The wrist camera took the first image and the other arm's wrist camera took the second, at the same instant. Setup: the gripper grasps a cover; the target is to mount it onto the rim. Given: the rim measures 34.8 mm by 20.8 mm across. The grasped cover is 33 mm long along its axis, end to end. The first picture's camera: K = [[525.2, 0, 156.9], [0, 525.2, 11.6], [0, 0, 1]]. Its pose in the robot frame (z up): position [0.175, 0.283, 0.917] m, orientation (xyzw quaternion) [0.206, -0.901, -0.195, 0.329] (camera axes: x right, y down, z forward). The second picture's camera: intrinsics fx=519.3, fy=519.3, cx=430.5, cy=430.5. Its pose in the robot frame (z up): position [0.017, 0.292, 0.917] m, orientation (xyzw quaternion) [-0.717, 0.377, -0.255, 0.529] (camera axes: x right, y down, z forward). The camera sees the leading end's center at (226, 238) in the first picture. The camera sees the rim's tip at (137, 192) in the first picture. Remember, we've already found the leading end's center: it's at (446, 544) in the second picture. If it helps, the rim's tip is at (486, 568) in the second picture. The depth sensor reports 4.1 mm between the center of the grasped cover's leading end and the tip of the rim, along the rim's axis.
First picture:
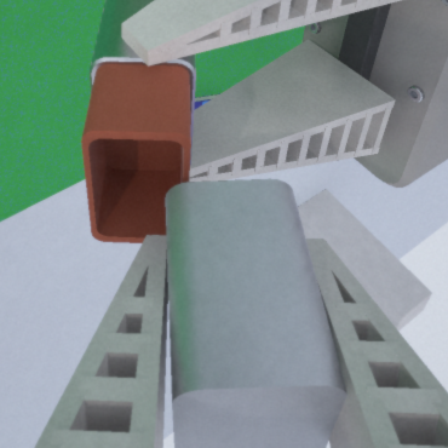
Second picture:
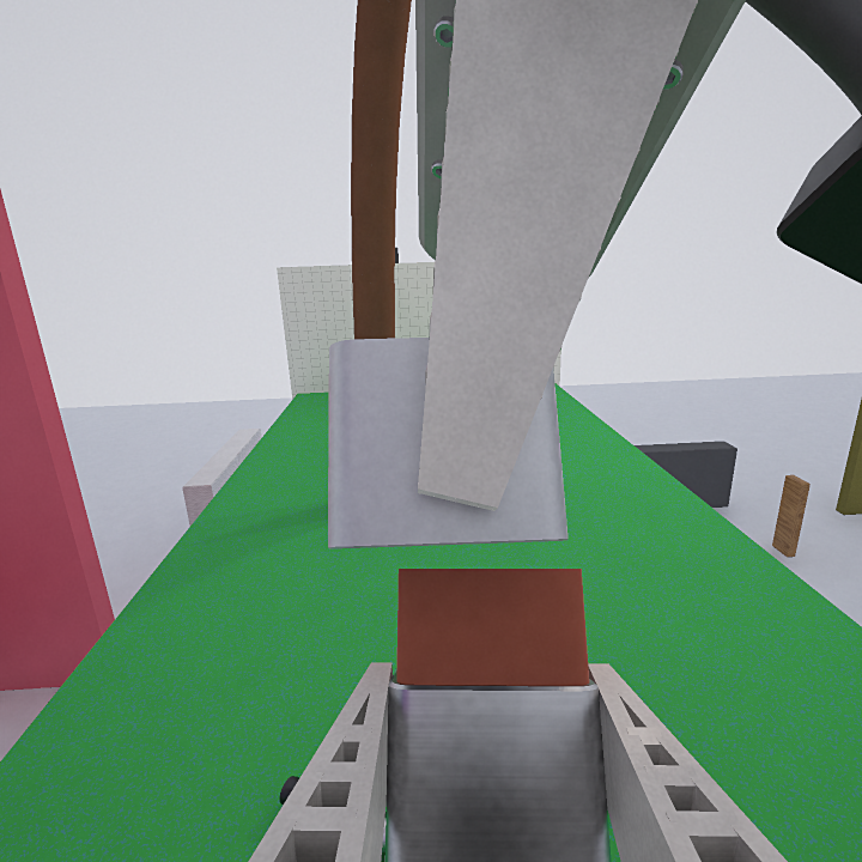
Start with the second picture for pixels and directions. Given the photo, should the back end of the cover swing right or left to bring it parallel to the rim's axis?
right
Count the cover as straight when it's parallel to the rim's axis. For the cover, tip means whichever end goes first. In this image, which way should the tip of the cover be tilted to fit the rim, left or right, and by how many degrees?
Left, 2 degrees
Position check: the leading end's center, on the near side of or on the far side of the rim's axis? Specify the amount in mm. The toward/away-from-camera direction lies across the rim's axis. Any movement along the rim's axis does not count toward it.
near side, 19 mm
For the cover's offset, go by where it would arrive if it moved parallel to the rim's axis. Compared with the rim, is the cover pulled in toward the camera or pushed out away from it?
Pulled in
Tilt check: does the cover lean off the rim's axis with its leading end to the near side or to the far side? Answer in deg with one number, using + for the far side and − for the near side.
3
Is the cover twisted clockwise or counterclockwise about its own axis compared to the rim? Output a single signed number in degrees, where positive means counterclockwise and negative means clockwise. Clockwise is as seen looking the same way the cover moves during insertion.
2
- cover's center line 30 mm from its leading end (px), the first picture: (249, 413)
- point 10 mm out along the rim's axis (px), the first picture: (133, 236)
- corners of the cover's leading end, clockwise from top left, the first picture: (164, 181), (295, 176), (276, 284), (169, 288)
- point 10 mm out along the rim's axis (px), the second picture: (485, 519)
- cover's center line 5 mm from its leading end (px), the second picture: (445, 514)
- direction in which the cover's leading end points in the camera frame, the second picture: [0.03, 0.98, -0.20]
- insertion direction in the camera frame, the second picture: [0.00, 0.97, -0.25]
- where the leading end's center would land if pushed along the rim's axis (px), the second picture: (446, 568)
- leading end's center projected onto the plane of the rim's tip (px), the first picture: (224, 220)
